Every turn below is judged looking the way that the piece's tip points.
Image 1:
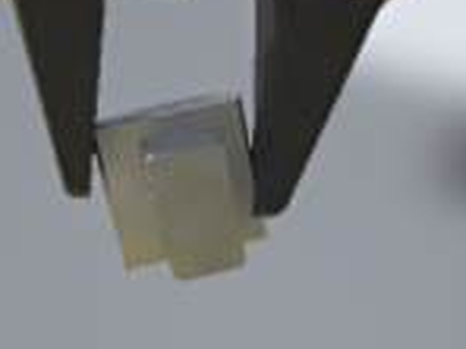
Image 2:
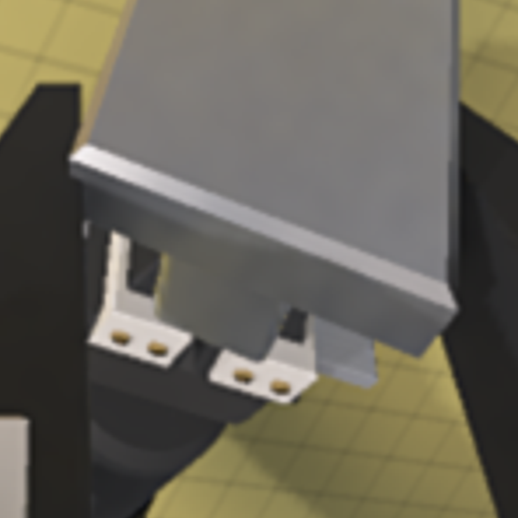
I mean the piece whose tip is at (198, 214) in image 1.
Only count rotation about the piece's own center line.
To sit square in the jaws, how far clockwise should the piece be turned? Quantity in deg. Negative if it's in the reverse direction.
-20
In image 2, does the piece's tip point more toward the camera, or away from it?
away
